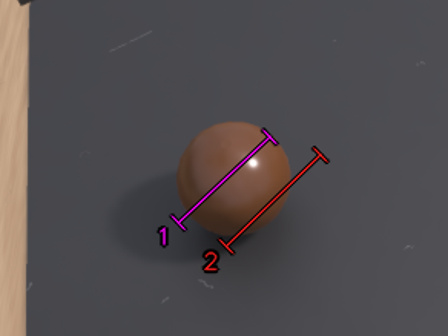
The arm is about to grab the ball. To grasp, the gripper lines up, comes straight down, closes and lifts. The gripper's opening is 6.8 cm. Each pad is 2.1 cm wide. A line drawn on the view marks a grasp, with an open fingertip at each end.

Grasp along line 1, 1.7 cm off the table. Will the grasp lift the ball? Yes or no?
Yes
